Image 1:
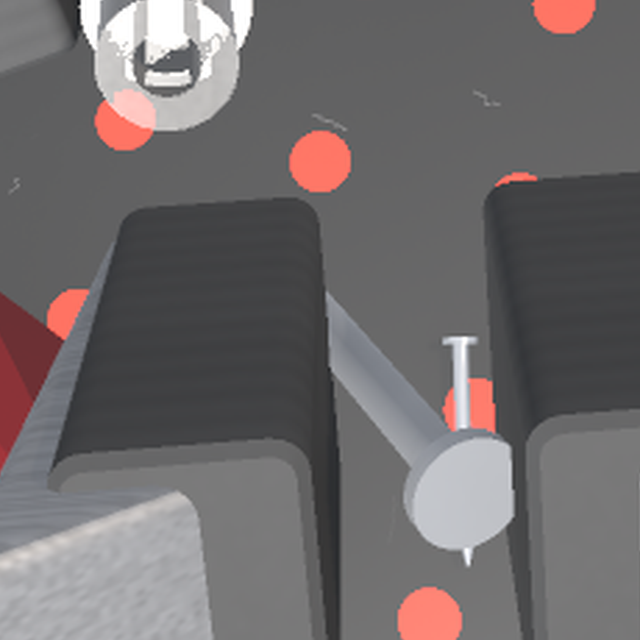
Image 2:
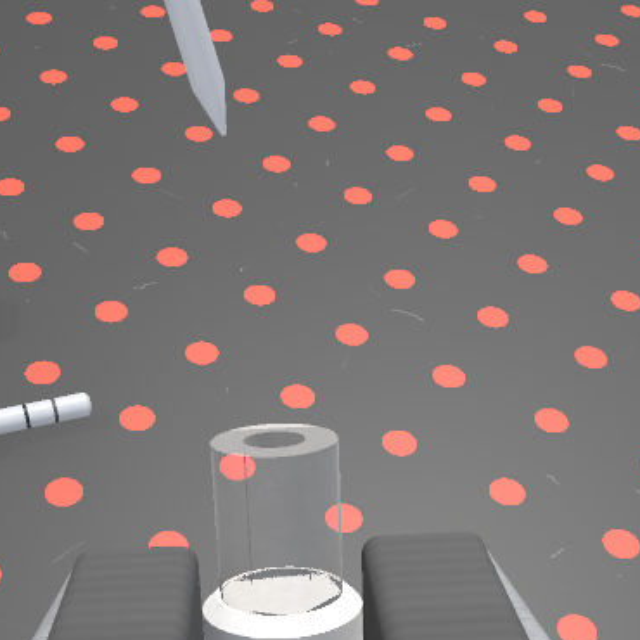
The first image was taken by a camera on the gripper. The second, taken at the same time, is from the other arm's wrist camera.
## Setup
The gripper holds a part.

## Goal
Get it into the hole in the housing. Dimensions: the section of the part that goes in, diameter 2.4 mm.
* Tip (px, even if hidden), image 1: [226, 210]
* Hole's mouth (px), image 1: [167, 64]
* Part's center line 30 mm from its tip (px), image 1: [432, 450]
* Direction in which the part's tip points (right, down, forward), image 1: [-0.43, -0.31, 0.85]
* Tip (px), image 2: [224, 135]
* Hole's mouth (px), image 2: [274, 439]
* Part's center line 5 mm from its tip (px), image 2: [202, 66]
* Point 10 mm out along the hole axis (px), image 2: [268, 309]
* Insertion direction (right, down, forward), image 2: [0.04, 0.95, 0.31]
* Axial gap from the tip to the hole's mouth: 22.4 mm
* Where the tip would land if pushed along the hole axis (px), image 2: [241, 432]
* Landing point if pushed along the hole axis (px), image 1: [216, 85]
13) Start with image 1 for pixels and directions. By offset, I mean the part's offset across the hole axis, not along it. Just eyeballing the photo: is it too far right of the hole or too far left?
It's too far right.
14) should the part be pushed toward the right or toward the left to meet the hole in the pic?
toward the left
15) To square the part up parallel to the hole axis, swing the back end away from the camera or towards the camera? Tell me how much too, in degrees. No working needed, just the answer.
0°
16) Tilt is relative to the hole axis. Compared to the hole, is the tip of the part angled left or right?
Left.
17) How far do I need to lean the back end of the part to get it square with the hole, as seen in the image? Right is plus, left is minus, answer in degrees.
-16°
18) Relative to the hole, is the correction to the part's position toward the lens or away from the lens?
Toward the lens
